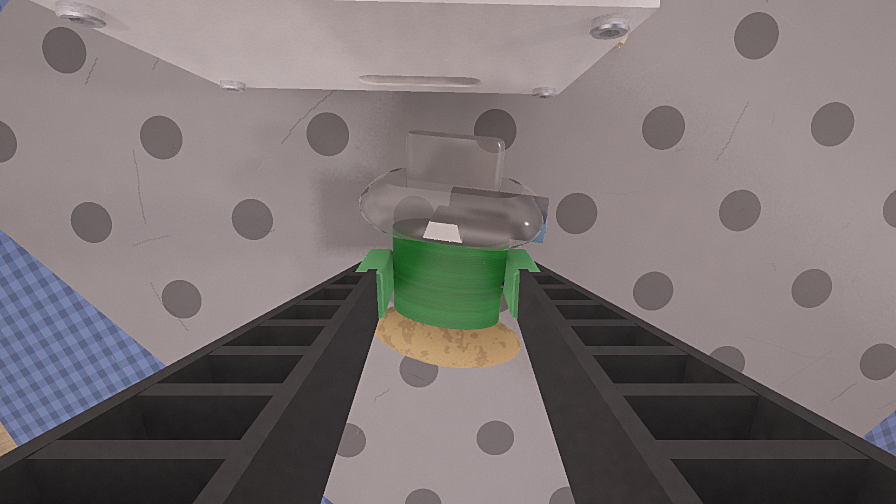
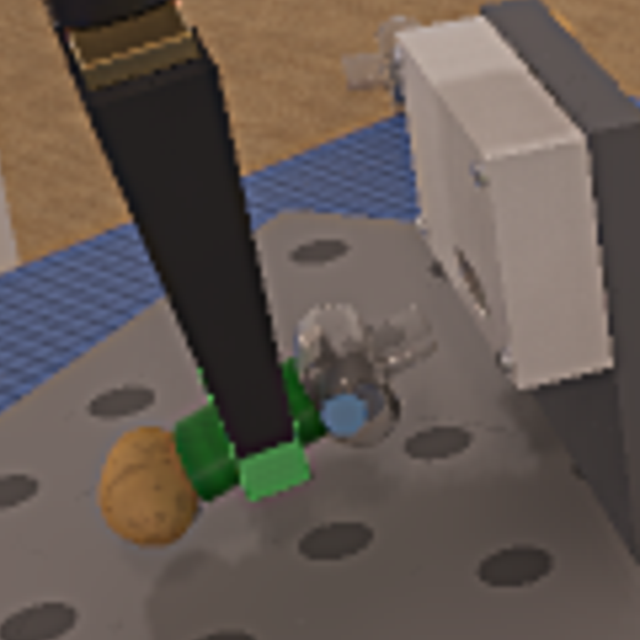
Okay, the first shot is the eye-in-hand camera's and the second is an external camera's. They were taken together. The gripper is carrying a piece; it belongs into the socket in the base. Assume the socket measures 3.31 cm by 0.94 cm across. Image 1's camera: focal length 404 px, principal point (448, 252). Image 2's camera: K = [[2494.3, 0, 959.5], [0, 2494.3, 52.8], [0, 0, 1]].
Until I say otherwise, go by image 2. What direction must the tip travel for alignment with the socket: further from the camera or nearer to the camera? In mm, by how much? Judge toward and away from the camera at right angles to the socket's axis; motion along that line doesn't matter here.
further, 6.9 mm
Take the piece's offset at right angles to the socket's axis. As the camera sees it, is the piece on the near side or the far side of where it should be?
the near side
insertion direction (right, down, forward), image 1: [0.02, -0.99, -0.16]
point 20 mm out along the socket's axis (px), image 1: (419, 156)
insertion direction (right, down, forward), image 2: [0.91, -0.19, 0.36]
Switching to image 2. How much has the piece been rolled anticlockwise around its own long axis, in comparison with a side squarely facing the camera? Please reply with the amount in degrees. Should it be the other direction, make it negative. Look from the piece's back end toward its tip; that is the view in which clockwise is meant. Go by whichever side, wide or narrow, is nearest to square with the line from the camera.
-16
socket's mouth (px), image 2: (470, 280)
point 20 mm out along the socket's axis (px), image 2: (391, 298)
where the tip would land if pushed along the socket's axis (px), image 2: (482, 314)
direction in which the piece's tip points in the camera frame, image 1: [0.05, -0.87, -0.49]
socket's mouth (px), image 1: (420, 81)
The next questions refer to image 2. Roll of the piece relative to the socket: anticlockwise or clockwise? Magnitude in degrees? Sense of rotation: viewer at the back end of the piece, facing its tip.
anticlockwise, 11 degrees
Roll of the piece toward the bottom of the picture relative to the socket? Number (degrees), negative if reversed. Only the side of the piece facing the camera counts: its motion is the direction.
-11
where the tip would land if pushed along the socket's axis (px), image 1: (456, 86)
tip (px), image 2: (428, 326)
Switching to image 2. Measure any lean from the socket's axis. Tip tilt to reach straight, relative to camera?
10° away from the camera.
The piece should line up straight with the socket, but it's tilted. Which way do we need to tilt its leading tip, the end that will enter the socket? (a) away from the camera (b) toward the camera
a
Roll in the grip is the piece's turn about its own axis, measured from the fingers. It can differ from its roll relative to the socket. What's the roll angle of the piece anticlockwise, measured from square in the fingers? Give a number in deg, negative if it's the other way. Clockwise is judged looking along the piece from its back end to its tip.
11
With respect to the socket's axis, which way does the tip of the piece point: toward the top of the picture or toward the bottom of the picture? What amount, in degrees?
up, 17 degrees
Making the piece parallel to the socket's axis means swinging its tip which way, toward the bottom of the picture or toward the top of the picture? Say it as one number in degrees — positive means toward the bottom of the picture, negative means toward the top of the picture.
17
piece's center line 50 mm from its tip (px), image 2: (243, 432)
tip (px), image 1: (455, 135)
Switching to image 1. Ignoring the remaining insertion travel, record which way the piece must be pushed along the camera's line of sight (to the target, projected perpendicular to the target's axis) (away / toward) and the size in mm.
Toward, 4.7 mm
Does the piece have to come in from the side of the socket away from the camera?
Yes
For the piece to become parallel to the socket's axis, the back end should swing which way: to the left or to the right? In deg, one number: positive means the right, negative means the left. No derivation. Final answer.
1
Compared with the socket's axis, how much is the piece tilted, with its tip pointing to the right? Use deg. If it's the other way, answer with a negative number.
1
